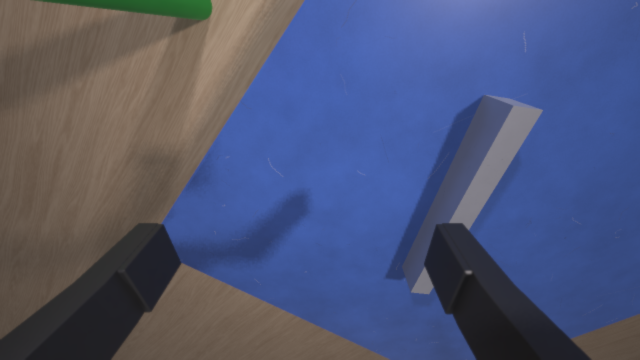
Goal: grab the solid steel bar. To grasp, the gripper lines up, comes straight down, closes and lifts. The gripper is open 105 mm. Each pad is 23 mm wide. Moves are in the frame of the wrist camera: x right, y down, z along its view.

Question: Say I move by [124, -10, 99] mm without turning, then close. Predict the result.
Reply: It's held firmly, and lifts cleanly.

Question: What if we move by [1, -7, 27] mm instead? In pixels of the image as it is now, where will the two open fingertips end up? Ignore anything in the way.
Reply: [206, 217] and [407, 217]

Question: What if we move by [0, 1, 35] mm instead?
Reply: [211, 228] and [400, 229]
